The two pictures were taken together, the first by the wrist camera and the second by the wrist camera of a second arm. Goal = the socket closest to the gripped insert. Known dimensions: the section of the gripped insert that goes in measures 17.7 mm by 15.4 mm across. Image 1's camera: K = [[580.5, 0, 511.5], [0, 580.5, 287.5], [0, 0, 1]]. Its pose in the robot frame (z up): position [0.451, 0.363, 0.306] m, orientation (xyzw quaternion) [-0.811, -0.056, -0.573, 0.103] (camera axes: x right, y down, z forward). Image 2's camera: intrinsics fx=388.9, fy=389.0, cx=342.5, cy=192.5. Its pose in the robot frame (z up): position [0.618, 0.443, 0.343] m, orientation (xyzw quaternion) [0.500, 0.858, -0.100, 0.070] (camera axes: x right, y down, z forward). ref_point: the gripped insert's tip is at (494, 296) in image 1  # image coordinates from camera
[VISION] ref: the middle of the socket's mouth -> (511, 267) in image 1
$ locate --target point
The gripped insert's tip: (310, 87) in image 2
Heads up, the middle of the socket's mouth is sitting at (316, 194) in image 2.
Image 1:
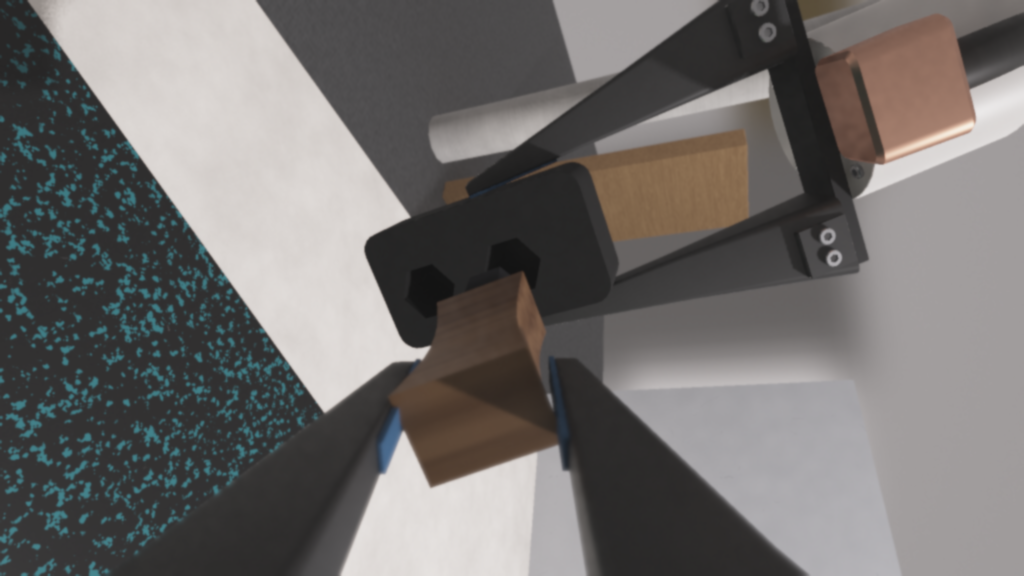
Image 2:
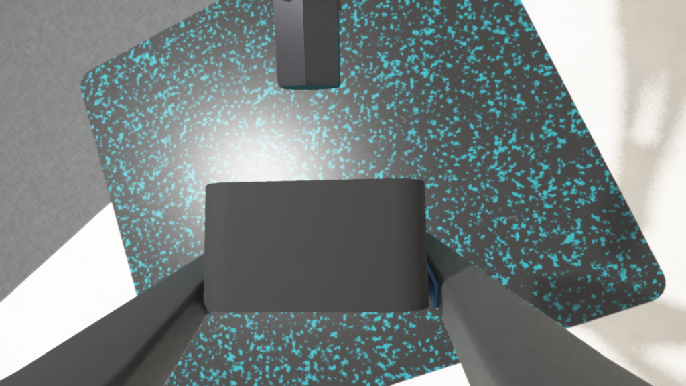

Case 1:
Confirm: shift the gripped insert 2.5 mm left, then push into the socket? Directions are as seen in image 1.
Not yet. Swing the gripped insert's tail end 15 degrees left and 6 degrees down in the image, pivoting on its tip. Then make that move, and guide it straight in.
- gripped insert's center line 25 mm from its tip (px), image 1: (491, 321)
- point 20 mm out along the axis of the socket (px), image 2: (315, 119)
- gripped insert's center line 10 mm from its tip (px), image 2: (308, 47)
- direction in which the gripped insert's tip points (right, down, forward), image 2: [0.02, 0.98, 0.19]
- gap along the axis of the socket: 27.8 mm
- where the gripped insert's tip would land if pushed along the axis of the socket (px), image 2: (311, 193)
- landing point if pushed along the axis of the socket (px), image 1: (519, 268)
